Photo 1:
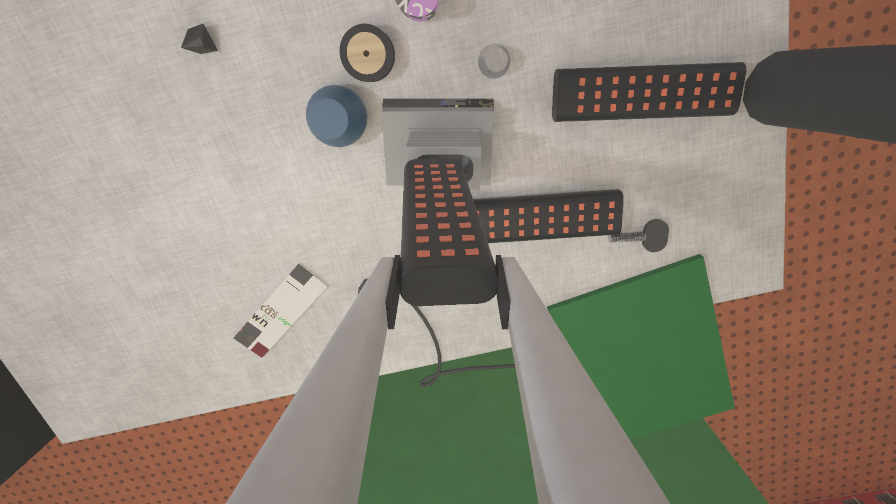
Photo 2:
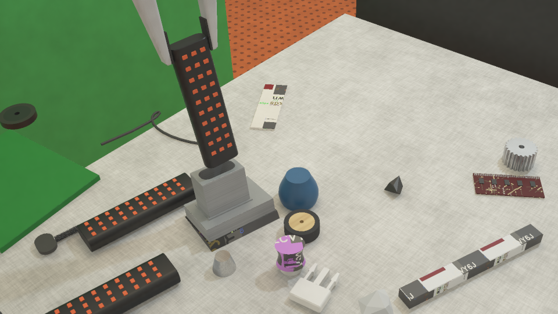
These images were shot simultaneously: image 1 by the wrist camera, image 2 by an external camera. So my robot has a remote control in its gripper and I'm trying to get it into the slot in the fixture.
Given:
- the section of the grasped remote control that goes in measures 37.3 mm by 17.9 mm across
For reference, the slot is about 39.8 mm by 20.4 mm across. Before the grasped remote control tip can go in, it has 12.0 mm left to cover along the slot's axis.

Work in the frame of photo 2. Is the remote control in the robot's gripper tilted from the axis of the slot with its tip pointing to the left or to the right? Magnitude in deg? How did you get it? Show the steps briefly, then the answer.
Tip at (221, 158)
50 mm back along its center line: (209, 118)
If it were straight, that would be at (212, 117)
The difference has a component of 3.5 px to the left
At about 1.01 px/mm, that's 3.5 / 1.01 = 3.5 mm
Its back end leans asin(3.5 / 50) = 4° that way, so its tip points to the right
=> right, 4°

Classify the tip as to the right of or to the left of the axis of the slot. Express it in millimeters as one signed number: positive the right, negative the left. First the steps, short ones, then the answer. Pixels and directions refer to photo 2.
Tip at (221, 158), slot at (216, 169)
Gap along the axis ≈ 12.0 mm
Pushed straight in, it lands at (223, 168)
Its miss has a component of 6.7 px to the right
Scale that way ≈ 0.96 px/mm
Offset = 6.7 / 0.96 = 7.0 mm
=> 7.0

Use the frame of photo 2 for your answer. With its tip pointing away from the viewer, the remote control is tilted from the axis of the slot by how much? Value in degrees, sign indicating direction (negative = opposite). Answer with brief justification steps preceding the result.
If it were straight, the remote control would be seen about 58° from end-on
It's seen about 56° from end-on
Its back end leans 58 - 56 = 2° toward the viewer, so its tip points away from the viewer
=> 2

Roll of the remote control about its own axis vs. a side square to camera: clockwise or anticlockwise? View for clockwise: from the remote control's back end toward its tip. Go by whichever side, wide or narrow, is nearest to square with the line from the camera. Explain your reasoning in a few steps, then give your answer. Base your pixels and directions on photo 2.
Across its tip, its midline runs from (206, 166) to (236, 151)
Square to the camera, that would run from (204, 163) to (238, 154)
So it's rolled about 19° anticlockwise
=> anticlockwise
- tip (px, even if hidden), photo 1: (433, 172)
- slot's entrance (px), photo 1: (443, 169)
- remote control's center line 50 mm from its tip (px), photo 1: (437, 201)
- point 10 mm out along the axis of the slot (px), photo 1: (443, 174)
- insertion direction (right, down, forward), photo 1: [0.00, -0.48, 0.88]
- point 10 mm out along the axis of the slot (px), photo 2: (215, 162)
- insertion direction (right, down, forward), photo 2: [0.12, 0.83, 0.54]
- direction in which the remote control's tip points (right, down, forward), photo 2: [0.18, 0.80, 0.57]
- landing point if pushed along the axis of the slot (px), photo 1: (433, 166)

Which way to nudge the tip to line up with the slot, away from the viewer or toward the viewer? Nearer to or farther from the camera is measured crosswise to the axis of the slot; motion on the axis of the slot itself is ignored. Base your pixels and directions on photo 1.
away

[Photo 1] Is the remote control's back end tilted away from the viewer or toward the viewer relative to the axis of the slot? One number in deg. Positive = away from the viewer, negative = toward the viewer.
0
